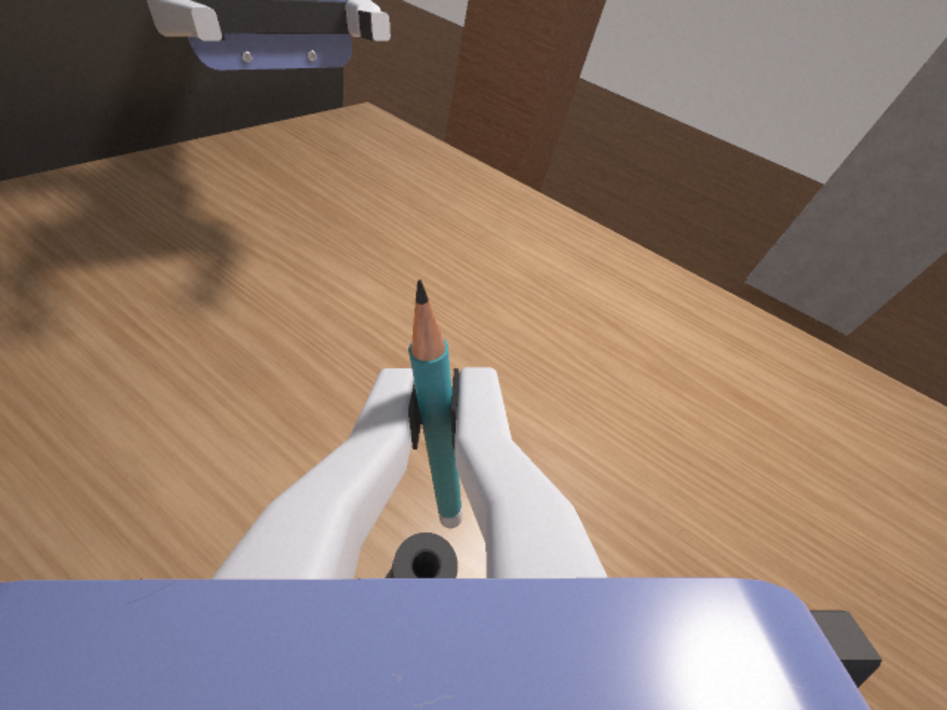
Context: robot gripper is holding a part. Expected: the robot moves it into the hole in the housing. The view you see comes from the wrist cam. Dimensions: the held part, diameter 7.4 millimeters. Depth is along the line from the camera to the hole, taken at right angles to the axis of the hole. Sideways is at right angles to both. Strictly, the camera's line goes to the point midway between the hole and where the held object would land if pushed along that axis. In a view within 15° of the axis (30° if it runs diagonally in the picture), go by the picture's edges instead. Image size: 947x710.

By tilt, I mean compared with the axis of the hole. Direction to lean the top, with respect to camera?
Away from the camera.

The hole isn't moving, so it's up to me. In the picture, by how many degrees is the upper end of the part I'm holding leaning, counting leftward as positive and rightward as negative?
12°

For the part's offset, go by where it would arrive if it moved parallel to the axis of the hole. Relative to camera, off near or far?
Far

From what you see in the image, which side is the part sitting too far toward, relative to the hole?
The right

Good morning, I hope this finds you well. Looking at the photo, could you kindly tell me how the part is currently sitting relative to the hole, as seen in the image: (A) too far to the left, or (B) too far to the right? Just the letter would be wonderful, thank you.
B

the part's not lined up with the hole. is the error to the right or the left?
to the right
